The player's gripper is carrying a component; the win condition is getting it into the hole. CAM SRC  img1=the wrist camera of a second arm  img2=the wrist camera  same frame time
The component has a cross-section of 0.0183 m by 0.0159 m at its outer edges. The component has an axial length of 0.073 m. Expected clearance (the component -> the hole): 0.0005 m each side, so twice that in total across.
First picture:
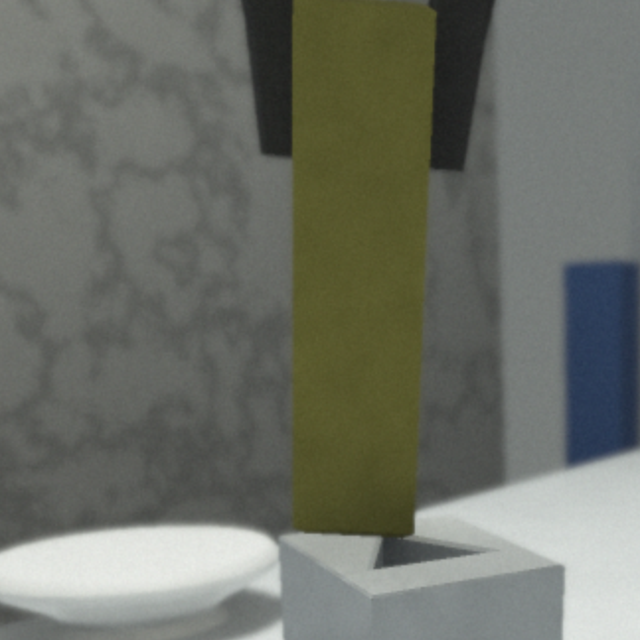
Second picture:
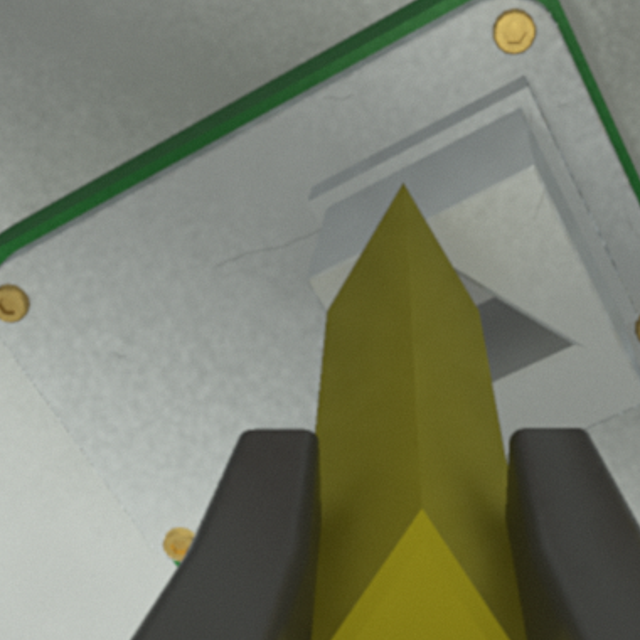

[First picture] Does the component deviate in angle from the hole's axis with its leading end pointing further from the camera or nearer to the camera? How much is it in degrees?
1 deg further

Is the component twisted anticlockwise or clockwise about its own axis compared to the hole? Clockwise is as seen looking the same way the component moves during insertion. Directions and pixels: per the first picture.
Clockwise

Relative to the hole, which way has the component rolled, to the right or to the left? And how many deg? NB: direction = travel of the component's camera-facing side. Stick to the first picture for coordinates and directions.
28 deg left

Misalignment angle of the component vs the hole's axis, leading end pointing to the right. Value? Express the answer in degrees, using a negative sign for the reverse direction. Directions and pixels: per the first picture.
-3

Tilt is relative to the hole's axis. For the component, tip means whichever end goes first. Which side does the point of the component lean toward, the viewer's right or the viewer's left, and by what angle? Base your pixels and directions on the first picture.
The viewer's left, 3°

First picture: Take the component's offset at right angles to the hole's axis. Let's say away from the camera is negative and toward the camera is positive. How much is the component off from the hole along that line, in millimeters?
-10 mm
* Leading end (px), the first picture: (356, 528)
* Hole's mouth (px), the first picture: (416, 549)
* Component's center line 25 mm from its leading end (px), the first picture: (359, 366)
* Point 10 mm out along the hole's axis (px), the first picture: (416, 483)
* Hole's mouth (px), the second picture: (480, 342)
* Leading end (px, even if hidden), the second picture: (402, 266)
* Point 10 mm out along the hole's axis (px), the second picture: (483, 377)
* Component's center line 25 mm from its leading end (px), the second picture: (406, 353)
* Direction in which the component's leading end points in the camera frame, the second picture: [0.00, -0.47, 0.88]
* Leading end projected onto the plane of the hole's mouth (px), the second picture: (403, 264)
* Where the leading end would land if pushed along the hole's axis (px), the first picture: (356, 531)
